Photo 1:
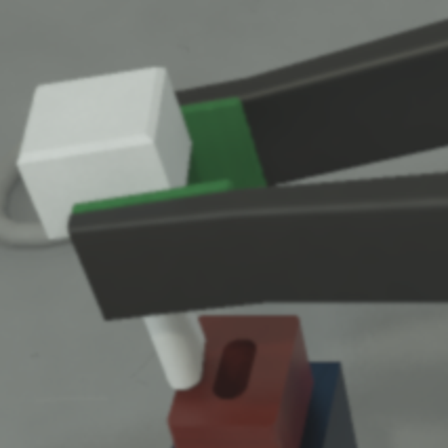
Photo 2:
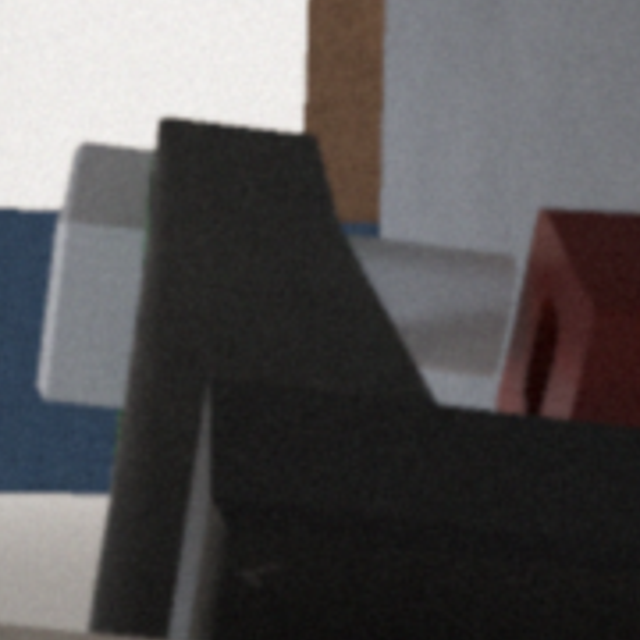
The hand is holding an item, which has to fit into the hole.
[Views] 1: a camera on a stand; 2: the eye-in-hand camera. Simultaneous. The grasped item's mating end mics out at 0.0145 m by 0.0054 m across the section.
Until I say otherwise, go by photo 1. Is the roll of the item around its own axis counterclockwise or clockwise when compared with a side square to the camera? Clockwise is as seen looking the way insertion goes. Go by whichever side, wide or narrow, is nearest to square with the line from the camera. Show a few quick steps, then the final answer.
Across its tip, its midline runs from (171,362) to (202,358)
Square to the camera, that would run from (172,365) to (202,355)
So it's rolled about 17° clockwise
Answer: clockwise
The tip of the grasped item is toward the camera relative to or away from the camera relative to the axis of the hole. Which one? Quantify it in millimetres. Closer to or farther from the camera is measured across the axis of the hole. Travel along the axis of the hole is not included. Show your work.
Photo 1: tip at (187,360), hole at (234,368)
Photo 2: tip at (501,316), hole at (540,362)
Let g be the gap along the axis, d the offset away from photo 1's camera, and s the offset to the right in photo 1
s ≈ -7.3 mm
In photo 1 it looks 3.1 mm out along the axis: 0.75 g + 0.66 d + 0.01 s = 3.1
In photo 2 it looks -4.7 mm across the axis (down is positive): -0.95 d + 0.32 s = -4.7
Solving: g = 2.0 mm, d = 2.5 mm
Answer: away, 2.5 mm
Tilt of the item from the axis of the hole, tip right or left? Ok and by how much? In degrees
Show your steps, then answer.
Tip at (187,360)
30 mm back along its center line: (132,216)
If it were straight, that would be at (147,219)
The difference has a component of 14.1 px left
At about 6.5 px/mm, that's 14.1 / 6.5 = 2.2 mm
Its rear end leans asin(2.2 / 30) = 4° that way, so its tip points right
Answer: right, 4°
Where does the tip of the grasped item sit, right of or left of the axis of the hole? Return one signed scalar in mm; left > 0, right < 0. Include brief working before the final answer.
Tip at (187,360), hole at (234,368)
Gap along the axis ≈ 2.1 mm
Pushed straight in, it lands at (189,369)
Its miss has a component of 43.9 px left
Scale that way ≈ 5.98 px/mm
Offset = 43.9 / 5.98 = 7.3 mm
Answer: 7.3
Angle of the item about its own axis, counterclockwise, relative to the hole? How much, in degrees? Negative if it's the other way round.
8
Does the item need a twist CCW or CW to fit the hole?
It needs an 8° twist CW.
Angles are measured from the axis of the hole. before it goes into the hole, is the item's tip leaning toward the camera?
yes
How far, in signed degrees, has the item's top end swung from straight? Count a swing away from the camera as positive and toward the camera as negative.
+4°
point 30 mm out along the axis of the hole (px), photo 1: (199,228)
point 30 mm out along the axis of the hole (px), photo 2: (260,353)
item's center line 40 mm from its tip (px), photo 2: (143,272)
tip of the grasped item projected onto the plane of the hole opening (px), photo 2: (519,317)
